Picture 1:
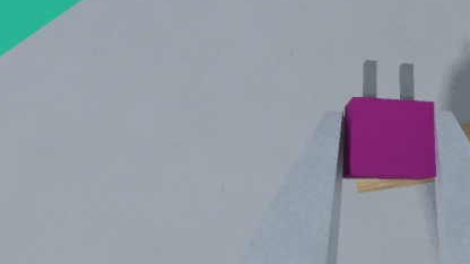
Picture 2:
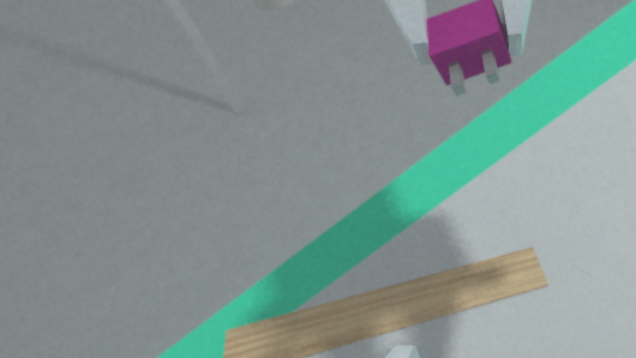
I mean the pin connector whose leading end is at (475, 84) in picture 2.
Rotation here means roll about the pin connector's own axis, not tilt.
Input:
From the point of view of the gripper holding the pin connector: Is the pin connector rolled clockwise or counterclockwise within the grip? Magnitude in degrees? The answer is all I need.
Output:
15° clockwise
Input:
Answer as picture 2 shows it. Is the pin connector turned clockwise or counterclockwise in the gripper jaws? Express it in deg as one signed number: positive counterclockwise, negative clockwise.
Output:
15
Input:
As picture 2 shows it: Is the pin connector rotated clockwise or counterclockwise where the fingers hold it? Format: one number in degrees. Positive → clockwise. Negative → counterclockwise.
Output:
-15
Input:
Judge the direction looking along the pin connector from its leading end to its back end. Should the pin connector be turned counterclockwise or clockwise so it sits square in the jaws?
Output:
Clockwise
